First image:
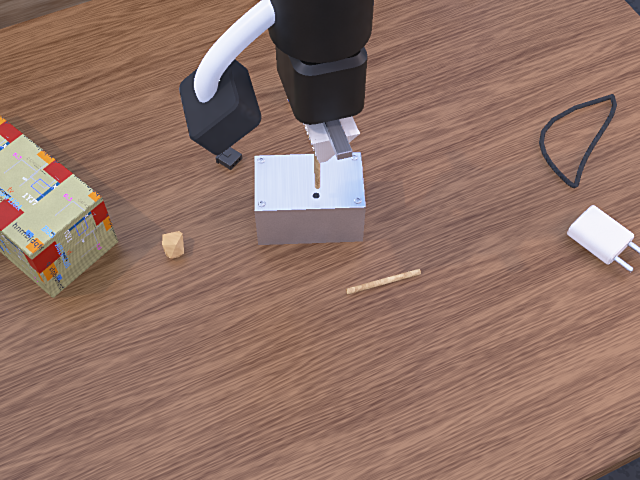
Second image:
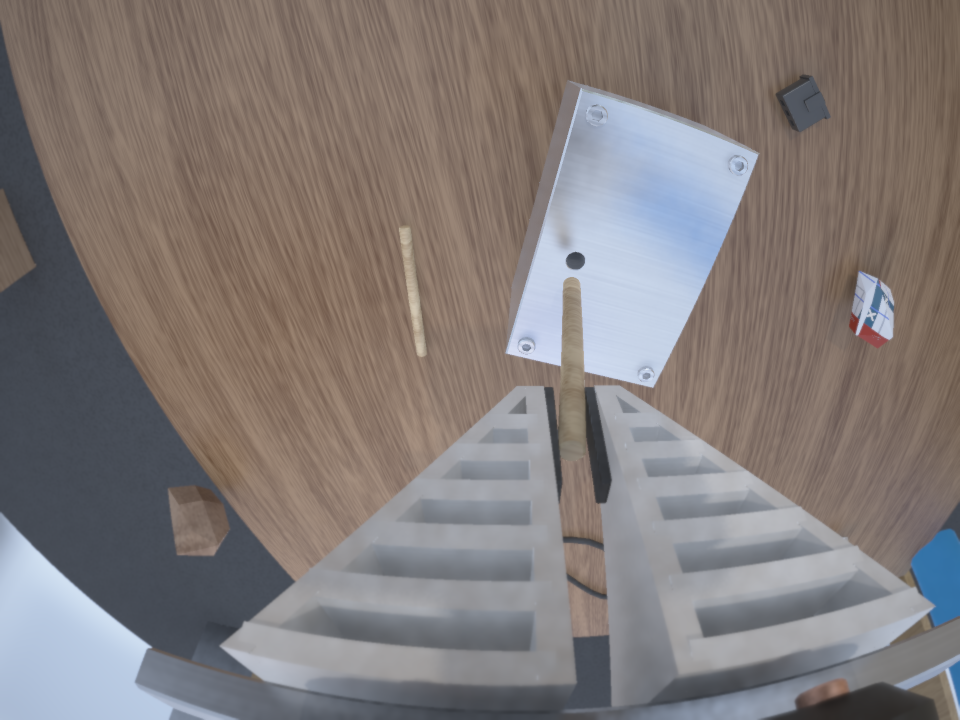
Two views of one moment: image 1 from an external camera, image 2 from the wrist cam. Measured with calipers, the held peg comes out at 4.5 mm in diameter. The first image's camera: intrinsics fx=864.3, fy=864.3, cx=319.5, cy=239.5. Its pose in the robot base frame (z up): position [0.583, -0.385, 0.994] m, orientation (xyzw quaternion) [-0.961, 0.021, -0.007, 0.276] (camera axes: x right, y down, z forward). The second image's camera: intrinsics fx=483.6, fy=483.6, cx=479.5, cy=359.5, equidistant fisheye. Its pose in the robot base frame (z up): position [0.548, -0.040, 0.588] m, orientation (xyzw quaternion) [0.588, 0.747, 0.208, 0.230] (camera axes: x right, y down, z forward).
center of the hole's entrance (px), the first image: [316, 195]
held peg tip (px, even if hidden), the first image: [317, 186]
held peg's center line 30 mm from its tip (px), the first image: [317, 163]
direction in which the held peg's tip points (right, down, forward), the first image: [0.00, 0.48, 0.88]
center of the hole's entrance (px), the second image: [575, 261]
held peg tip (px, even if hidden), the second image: [571, 284]
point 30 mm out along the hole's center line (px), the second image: [585, 315]
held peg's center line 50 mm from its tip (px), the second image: [572, 412]
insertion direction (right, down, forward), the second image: [0.10, -0.58, 0.81]
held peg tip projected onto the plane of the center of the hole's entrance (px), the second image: [568, 262]
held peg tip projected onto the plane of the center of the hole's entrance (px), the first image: [317, 197]
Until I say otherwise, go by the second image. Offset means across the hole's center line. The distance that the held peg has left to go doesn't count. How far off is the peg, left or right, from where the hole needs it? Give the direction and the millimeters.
2.1 mm left
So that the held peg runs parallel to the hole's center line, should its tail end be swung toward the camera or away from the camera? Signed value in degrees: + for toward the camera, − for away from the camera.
-1.7
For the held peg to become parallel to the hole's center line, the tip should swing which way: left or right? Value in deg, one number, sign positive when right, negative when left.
-3.0
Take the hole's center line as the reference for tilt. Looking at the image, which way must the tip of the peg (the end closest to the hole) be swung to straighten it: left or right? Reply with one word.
left
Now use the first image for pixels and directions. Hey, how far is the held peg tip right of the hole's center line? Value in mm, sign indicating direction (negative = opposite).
+0.9
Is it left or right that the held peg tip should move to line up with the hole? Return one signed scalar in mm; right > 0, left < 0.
-0.9
